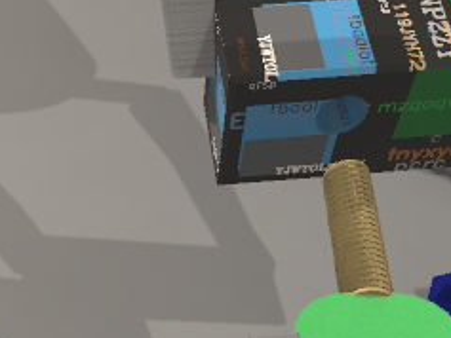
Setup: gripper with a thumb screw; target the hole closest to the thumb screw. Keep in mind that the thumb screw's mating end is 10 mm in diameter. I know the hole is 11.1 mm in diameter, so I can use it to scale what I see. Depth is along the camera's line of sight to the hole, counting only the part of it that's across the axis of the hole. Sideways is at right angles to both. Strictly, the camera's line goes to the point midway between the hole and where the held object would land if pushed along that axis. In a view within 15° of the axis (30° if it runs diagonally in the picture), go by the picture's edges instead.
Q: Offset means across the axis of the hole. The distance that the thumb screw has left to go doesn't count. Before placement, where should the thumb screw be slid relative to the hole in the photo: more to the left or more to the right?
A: It should be slid more to the right.
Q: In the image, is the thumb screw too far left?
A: Yes
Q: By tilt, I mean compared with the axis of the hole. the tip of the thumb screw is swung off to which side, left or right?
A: right
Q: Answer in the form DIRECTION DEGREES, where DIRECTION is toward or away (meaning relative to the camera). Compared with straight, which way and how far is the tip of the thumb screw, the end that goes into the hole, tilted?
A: away 9
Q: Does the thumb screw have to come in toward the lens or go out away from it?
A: in
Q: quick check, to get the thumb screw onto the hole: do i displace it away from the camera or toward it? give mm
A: toward the camera, 4.0 mm
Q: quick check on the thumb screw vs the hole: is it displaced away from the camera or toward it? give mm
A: away from the camera, 4.0 mm
